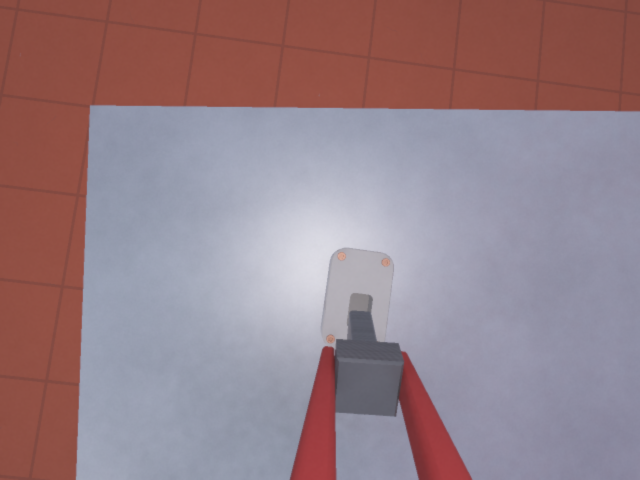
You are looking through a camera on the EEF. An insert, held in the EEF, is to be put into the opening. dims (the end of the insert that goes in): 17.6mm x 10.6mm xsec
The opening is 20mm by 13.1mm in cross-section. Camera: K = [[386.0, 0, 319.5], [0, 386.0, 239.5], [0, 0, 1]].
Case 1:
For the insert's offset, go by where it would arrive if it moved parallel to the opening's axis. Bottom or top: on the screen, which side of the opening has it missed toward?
bottom
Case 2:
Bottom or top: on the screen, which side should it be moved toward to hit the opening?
top
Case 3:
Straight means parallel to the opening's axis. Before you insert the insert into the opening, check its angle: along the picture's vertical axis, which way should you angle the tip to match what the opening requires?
Down
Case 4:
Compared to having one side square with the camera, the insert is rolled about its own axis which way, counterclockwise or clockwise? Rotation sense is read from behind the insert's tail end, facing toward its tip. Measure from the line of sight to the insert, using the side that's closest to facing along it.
clockwise
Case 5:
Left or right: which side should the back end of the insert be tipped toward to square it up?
Right
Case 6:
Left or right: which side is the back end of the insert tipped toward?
Left
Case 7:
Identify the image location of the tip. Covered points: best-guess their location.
(358, 326)
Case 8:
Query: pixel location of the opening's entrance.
(359, 311)
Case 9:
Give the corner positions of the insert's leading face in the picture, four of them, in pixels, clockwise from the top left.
(350, 311), (370, 312), (366, 341), (348, 340)
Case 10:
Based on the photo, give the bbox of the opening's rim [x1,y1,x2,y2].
[346, 292, 373, 330]
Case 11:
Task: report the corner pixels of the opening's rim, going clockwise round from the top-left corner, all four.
(350, 292), (373, 295), (369, 330), (346, 327)
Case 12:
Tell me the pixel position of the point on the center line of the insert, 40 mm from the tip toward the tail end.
(366, 380)
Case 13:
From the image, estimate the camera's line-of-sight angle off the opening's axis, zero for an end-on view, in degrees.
10.3 degrees
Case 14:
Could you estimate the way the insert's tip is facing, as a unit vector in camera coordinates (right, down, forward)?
[0.03, -0.30, 0.95]
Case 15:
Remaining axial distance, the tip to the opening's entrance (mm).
Can't tell exactly when looking along the axis: roughly 26 to 49 mm. A look from the side would settle it.
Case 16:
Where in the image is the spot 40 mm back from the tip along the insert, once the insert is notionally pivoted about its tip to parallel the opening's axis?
(373, 342)
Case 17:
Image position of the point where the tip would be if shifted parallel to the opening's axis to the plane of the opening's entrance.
(350, 317)
